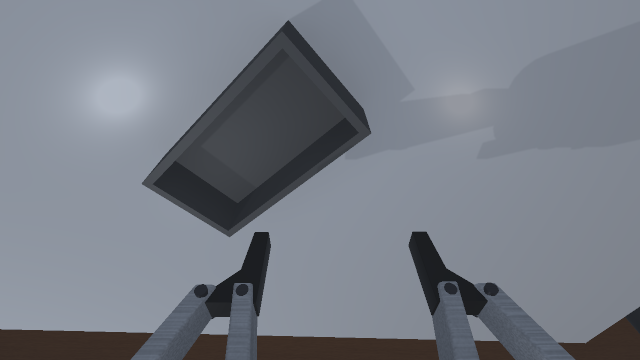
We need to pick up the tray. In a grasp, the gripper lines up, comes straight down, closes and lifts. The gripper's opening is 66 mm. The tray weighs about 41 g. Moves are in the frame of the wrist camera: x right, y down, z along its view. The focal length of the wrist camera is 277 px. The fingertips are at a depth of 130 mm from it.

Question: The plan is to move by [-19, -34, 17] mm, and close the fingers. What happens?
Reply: It's held firmly, and lifts cleanly.

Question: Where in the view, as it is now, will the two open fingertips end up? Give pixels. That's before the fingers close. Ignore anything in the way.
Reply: [240, 168] and [364, 168]
